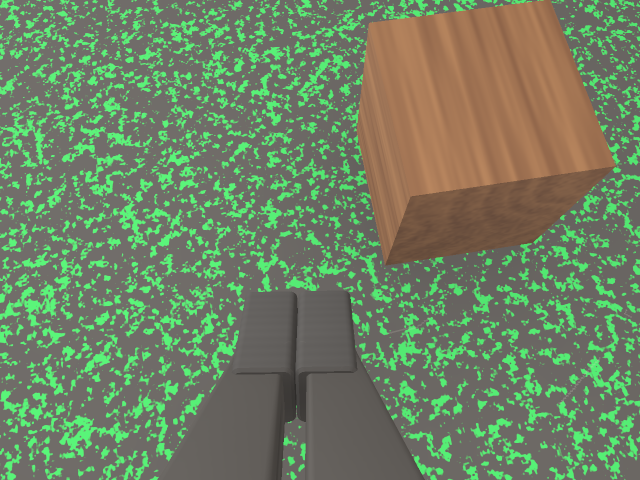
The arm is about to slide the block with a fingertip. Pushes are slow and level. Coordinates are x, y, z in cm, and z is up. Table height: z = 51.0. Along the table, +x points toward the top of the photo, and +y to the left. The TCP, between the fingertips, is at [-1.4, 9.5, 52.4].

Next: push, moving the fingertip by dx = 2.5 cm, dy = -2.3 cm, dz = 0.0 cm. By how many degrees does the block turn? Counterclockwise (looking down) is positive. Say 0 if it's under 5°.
7

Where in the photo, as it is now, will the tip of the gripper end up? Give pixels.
[412, 192]
